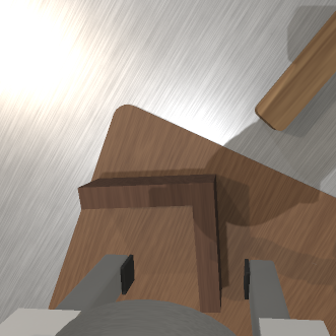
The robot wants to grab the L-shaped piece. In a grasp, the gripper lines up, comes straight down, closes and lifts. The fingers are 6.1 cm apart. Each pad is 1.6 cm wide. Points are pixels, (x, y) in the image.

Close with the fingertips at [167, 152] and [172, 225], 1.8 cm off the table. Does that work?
Yes.
